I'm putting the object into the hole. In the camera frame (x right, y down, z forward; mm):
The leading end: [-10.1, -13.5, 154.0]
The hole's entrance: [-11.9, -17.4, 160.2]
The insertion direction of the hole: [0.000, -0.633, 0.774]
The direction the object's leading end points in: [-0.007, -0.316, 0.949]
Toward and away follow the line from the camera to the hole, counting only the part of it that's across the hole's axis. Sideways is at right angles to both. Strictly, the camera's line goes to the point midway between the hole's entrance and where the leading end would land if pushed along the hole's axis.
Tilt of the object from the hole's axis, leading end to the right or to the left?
right
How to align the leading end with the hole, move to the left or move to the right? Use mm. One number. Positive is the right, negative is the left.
-2
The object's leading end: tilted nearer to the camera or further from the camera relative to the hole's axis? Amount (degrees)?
21 deg further
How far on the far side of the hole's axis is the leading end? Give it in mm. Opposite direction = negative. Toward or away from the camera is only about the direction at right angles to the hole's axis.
-1
